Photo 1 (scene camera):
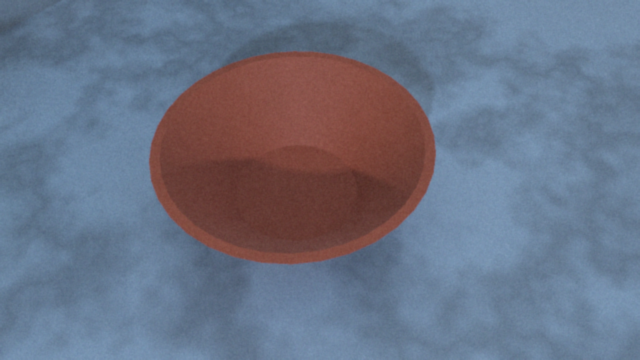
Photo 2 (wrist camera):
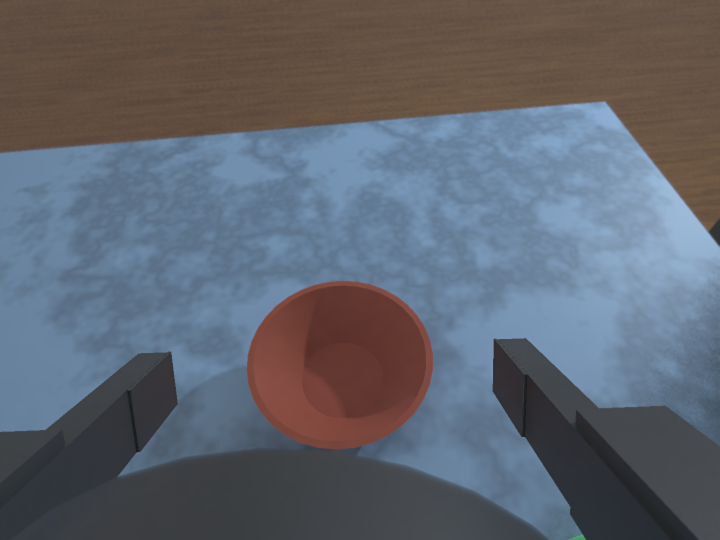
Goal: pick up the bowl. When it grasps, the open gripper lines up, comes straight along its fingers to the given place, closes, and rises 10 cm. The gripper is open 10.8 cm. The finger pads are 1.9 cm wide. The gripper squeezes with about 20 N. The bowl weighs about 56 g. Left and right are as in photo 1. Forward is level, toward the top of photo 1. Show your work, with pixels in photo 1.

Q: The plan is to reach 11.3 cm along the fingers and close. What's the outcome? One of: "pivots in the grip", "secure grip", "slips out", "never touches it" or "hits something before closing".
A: Open fingertips: (236, 330) and (481, 122)
Their height above the table: 3.3 cm
Way in: clear.
The fingers overlap it by 1.0 cm from their tips.
They meet a corner or a slope.
That's too steep for friction to hold.
Answer: slips out
